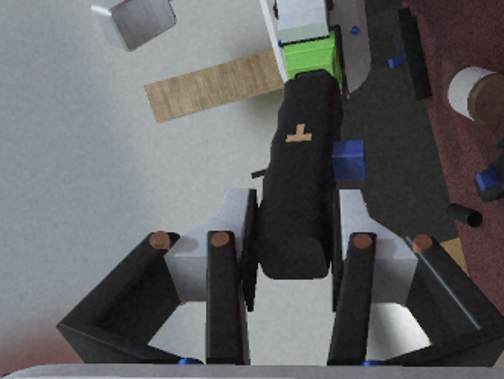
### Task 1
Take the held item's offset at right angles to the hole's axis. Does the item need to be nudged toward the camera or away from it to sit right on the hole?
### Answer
Away from it
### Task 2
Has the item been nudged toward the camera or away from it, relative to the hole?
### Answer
Toward it
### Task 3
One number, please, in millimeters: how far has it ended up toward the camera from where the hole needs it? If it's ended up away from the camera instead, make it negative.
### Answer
+9.8 mm
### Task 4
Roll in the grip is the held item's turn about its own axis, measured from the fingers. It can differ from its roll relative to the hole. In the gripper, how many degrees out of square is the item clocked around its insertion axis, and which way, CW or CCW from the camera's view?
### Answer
10° CCW
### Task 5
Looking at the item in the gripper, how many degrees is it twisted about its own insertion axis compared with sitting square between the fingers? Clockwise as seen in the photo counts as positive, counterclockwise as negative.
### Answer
-10°
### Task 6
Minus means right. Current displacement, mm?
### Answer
-1.1 mm
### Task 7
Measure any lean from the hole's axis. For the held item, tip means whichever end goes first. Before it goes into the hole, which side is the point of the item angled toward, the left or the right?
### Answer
It's angled toward the right.
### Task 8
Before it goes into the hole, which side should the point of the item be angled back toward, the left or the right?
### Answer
It should be angled back toward the left.
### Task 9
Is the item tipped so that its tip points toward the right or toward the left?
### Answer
Its tip points toward the right.
